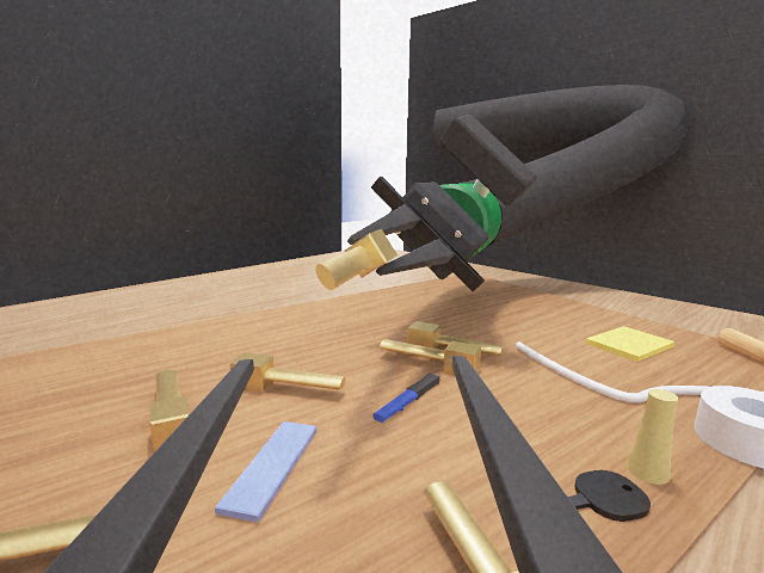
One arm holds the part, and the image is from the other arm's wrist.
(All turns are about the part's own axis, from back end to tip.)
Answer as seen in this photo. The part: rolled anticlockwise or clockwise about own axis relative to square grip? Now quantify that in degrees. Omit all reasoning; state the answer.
14.1 degrees clockwise
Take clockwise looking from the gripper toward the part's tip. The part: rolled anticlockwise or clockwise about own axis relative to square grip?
anticlockwise
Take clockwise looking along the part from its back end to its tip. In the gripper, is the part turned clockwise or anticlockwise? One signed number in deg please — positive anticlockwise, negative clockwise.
14.1
